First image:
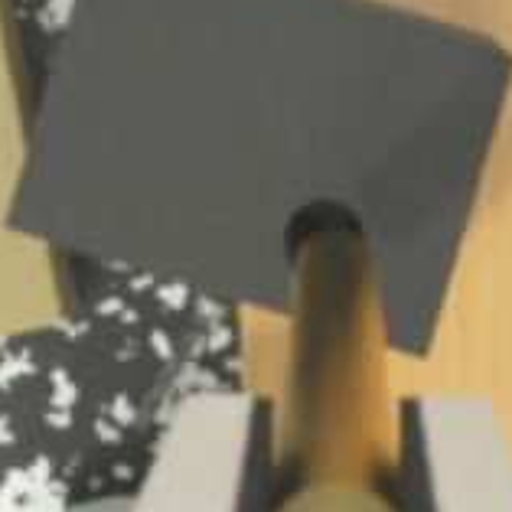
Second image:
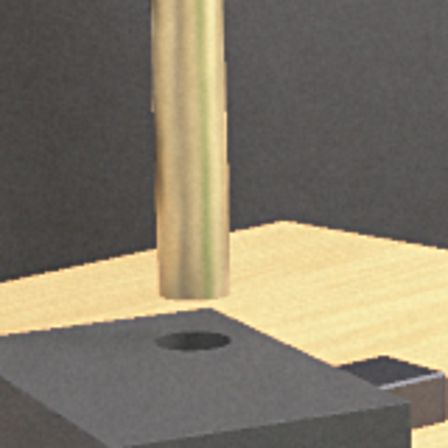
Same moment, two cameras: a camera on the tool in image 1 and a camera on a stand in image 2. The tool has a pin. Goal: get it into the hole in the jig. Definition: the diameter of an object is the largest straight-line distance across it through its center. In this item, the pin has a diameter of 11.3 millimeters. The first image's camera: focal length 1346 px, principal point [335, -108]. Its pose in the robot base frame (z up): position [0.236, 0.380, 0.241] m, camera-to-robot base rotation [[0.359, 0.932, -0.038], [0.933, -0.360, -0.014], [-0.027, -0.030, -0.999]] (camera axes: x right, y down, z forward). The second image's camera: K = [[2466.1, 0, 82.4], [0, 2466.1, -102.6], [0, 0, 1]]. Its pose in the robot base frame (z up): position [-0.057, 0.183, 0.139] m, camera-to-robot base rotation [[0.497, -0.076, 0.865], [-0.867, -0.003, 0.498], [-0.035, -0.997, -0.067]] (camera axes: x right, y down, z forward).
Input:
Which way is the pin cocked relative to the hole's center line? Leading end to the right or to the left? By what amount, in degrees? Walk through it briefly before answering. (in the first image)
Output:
Leading end at [335, 268]
50 mm back along its center line: [335, 404]
If it were straight, that would be at [322, 389]
The difference has a component of 13.1 px to the right
At about 9.7 px/mm, that's 13.1 / 9.7 = 1.4 mm
Its tail end leans asin(1.4 / 50) = 2° that way, so its leading end points to the left
Answer: left, 2°
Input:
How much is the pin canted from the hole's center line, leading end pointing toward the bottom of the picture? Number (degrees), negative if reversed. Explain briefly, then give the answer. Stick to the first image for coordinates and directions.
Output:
Leading end at [335, 268]
50 mm back along its center line: [335, 404]
If it were straight, that would be at [322, 389]
The difference has a component of 14.9 px toward the bottom of the picture
At about 9.81 px/mm, that's 14.9 / 9.81 = 1.5 mm
Its tail end leans asin(1.5 / 50) = 2° that way, so its leading end points toward the top of the picture
Answer: -2
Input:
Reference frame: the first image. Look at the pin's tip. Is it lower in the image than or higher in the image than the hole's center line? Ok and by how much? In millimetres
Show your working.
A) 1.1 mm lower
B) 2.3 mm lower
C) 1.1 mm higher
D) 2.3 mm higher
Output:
Leading end at [335, 268], hole at [324, 240]
Gap along the axis ≈ 6.7 mm
Pushed straight in, it lands at [337, 257]
Its miss has a component of 16.2 px toward the bottom of the picture
Scale that way ≈ 6.94 px/mm
Offset = 16.2 / 6.94 = 2.3 mm
Answer: B
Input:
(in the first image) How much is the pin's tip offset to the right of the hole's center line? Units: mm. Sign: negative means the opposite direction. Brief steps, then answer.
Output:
Leading end at [335, 268], hole at [324, 240]
Gap along the axis ≈ 6.7 mm
Pushed straight in, it lands at [337, 257]
Its miss has a component of 12.9 px to the right
Scale that way ≈ 6.88 px/mm
Offset = 12.9 / 6.88 = 1.9 mm
Answer: 1.9
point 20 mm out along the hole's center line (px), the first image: [318, 275]
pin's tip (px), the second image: [194, 294]
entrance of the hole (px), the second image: [192, 341]
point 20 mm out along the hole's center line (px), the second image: [188, 213]
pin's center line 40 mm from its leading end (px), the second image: [187, 37]
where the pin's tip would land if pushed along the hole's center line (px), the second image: [196, 336]
